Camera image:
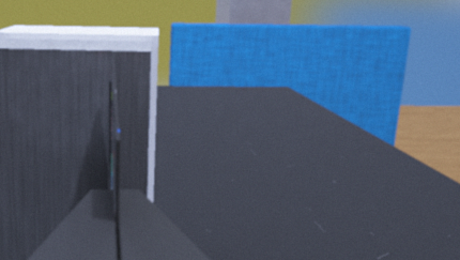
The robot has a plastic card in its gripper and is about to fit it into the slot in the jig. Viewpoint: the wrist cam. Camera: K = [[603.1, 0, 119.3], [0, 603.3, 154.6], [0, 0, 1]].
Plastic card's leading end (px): (112, 132)
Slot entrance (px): (111, 154)
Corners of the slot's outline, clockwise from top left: (109, 81), (116, 81), (114, 222), (107, 222)
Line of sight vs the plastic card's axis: 19 degrees
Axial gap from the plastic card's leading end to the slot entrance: 2.3 mm
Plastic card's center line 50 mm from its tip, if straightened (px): (99, 173)
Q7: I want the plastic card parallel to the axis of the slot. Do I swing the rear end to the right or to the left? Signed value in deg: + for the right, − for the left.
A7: -6
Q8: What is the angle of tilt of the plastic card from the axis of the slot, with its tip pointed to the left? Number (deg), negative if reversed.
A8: 6
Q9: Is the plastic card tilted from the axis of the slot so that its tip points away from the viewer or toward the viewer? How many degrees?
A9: Toward, 3 degrees
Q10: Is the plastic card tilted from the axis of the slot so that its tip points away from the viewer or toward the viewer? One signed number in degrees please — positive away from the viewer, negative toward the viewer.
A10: -3
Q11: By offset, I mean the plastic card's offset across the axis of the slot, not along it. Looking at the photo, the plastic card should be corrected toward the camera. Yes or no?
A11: No
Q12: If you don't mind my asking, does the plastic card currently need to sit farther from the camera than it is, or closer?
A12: farther
